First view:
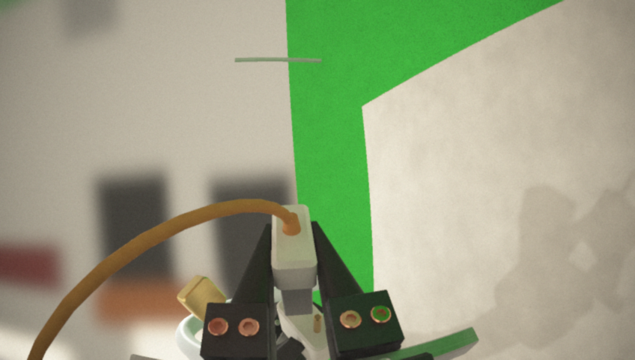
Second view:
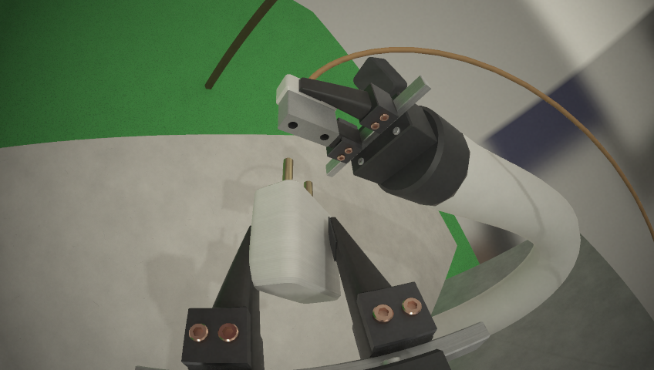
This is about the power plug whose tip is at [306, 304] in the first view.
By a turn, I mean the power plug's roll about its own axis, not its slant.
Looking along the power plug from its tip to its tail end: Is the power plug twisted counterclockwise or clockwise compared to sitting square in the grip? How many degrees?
clockwise, 27°
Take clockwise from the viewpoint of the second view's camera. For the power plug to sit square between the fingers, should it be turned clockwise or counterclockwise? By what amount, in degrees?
clockwise, 27°
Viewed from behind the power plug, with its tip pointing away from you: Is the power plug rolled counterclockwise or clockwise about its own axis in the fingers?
counterclockwise
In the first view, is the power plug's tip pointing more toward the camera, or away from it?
toward
